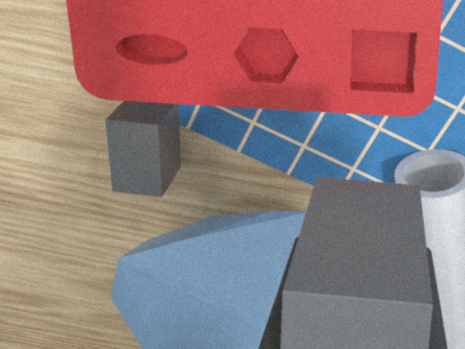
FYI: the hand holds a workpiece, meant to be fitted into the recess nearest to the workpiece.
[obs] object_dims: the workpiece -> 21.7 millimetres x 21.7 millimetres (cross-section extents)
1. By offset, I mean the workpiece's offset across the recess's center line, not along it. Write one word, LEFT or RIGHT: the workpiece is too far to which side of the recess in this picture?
LEFT

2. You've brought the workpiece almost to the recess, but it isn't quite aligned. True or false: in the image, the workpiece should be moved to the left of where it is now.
False

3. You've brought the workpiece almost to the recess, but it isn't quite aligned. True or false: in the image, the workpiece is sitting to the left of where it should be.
True

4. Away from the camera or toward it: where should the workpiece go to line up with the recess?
Toward it

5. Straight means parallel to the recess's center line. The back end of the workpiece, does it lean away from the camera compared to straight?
No

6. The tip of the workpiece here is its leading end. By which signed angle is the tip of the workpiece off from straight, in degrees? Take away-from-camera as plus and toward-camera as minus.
+6°

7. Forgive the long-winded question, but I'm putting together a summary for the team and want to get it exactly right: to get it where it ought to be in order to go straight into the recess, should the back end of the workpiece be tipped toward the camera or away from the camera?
Away
